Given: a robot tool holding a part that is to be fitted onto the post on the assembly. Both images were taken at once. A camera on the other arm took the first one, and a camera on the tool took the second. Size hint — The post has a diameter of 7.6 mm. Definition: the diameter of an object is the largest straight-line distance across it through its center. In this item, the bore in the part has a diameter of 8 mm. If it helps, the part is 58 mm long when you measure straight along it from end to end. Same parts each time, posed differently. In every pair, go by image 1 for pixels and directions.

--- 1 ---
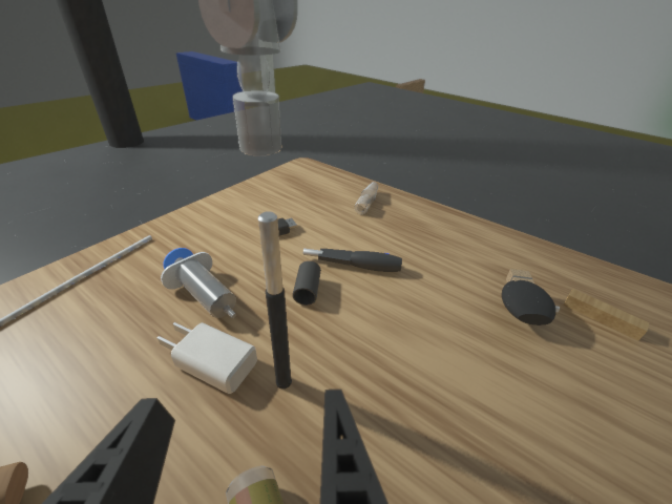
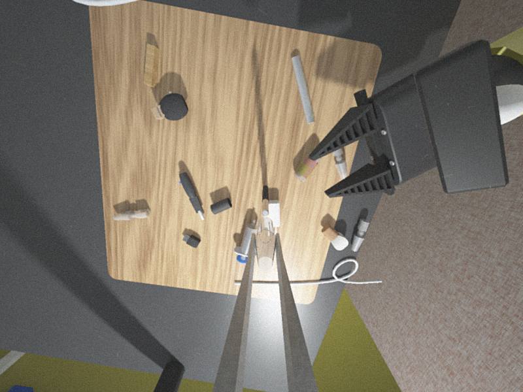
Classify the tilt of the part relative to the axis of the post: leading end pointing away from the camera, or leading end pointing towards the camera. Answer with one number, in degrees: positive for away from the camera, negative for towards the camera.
0

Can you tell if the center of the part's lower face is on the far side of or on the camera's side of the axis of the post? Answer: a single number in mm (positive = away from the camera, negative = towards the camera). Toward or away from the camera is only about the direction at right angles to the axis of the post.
0

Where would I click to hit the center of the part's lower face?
(261, 148)

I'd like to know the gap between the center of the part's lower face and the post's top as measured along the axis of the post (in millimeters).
27 mm

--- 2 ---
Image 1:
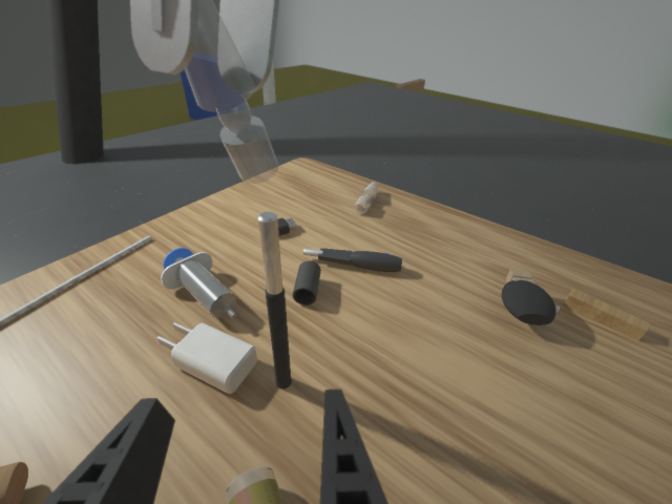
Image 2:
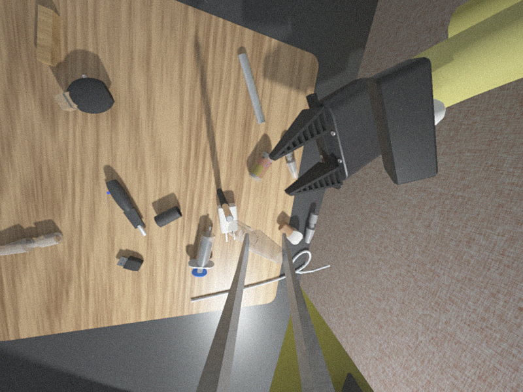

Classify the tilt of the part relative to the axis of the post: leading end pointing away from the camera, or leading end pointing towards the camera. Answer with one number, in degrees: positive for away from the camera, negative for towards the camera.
+17

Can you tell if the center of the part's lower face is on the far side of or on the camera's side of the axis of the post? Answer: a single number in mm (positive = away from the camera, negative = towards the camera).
-1

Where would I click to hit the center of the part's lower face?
(259, 169)

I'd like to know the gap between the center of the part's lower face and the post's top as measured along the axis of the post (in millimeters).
20 mm

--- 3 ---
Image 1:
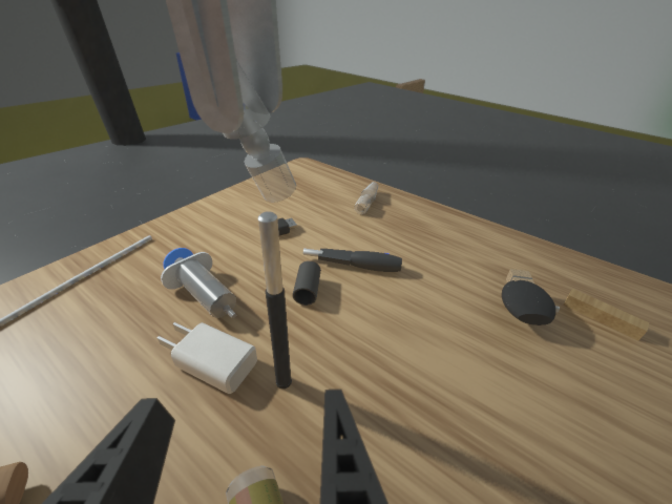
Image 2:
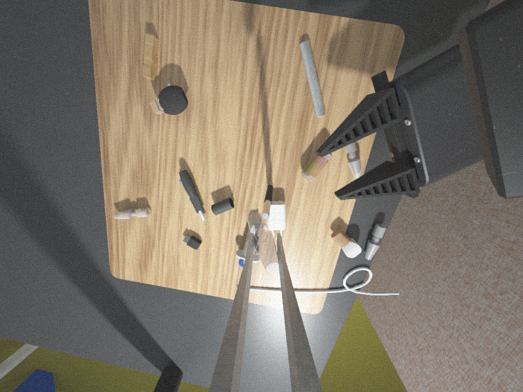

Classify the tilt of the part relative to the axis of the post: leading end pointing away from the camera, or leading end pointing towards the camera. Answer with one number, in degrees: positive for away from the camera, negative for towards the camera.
+8

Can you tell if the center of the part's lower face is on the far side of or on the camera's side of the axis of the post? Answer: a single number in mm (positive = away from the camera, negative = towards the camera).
+7

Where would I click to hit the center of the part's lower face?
(280, 190)

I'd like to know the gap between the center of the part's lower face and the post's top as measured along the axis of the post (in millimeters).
7 mm

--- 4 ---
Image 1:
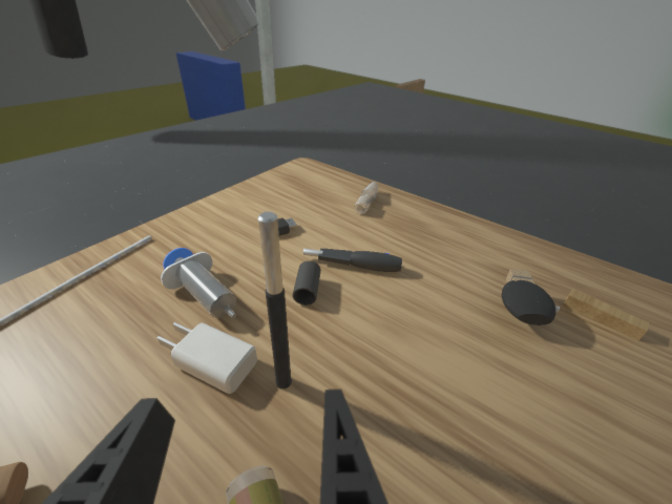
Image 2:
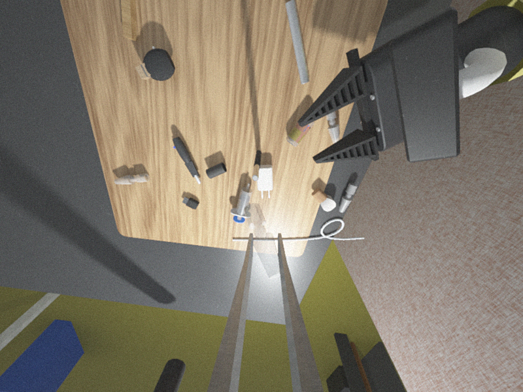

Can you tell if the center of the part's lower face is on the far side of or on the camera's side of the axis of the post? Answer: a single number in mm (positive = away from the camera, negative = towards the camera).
+3

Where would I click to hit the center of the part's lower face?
(240, 36)

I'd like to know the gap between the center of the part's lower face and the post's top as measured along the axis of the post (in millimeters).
60 mm

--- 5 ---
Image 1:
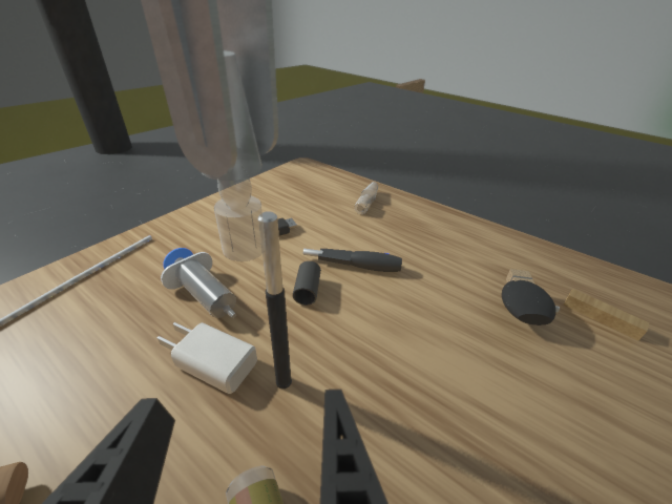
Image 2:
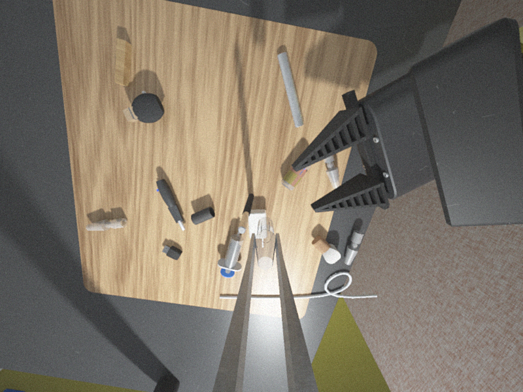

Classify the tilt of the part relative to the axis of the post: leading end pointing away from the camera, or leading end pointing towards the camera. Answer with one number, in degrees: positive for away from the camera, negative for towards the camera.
0

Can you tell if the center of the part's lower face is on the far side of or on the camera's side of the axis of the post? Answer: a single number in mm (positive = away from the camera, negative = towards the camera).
-21

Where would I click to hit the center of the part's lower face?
(244, 249)

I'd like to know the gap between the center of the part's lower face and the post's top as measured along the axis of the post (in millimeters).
0 mm
